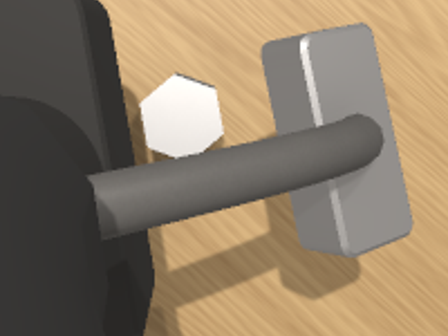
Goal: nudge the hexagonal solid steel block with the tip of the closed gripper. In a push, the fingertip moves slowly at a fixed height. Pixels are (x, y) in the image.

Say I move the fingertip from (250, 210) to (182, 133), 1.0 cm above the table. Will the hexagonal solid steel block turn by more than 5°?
Yes
